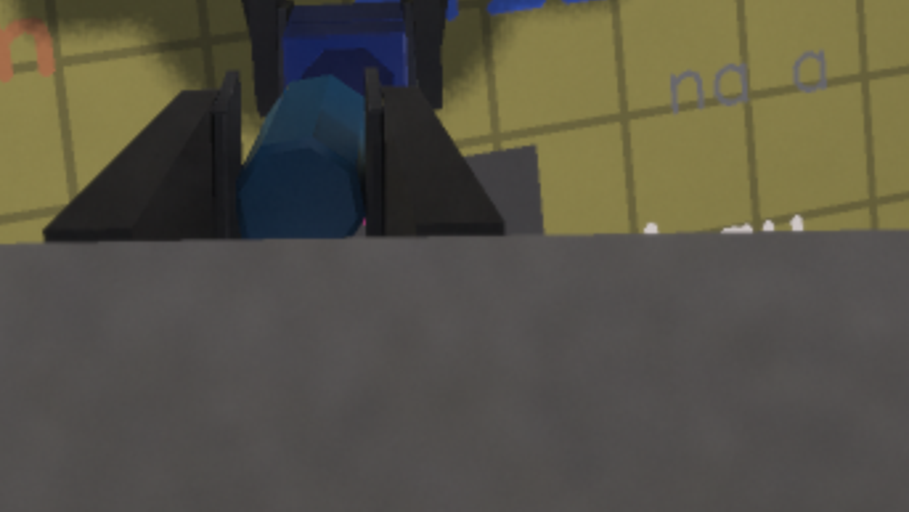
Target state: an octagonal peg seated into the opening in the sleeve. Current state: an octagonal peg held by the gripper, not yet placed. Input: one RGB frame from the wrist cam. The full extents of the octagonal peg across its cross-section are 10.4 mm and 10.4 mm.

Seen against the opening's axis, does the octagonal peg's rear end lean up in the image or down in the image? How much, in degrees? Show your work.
Leading end at (320, 125)
20 mm back along its center line: (305, 180)
If it were straight, that would be at (311, 185)
The difference has a component of 4.7 px up in the image
At about 11.27 px/mm, that's 4.7 / 11.27 = 0.4 mm
Its rear end leans asin(0.4 / 20) = 1° that way, so its leading end points down in the image
So: 1° up
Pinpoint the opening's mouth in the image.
(346, 96)
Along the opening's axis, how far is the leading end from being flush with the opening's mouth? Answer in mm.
Hard to tell from nearly end-on: roughly 11 to 26 mm. A side view would help.
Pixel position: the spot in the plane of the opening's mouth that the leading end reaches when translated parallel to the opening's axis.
(325, 94)
